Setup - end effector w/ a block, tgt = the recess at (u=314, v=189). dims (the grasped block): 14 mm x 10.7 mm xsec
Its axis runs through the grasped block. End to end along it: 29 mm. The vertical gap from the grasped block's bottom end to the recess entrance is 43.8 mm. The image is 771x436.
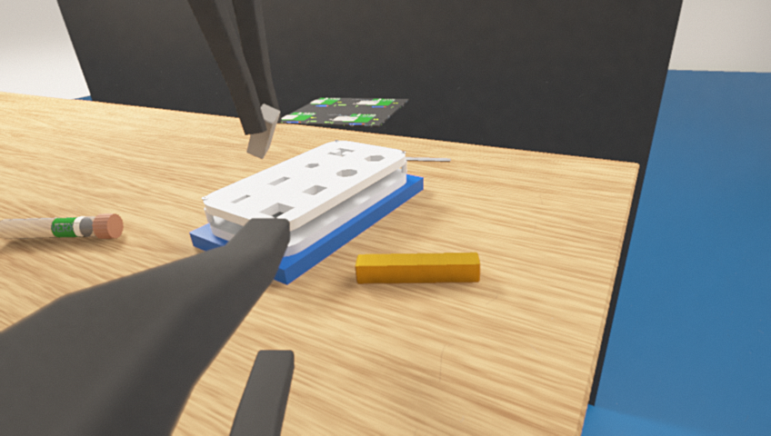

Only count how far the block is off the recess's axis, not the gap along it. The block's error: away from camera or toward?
Toward the camera.
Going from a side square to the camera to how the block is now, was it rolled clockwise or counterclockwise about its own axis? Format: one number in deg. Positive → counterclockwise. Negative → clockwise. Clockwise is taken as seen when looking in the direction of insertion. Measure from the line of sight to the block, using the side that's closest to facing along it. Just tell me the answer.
-11.2
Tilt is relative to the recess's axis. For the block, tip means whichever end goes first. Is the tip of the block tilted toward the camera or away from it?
away
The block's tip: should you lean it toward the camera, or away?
toward
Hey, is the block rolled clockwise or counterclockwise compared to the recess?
Counterclockwise
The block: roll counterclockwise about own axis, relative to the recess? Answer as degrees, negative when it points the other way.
28.3
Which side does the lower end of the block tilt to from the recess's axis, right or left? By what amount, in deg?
Left, 20.1 degrees
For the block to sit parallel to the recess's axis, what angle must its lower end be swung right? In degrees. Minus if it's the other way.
20.1
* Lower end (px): (258, 150)
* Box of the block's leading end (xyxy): [246, 141, 269, 159]
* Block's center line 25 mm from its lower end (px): (266, 119)
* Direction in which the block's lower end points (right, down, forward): [-0.39, 0.62, 0.68]
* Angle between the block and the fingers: 41.4 degrees
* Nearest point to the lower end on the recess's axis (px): (306, 131)
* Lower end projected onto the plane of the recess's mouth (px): (270, 212)
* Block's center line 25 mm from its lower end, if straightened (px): (250, 110)
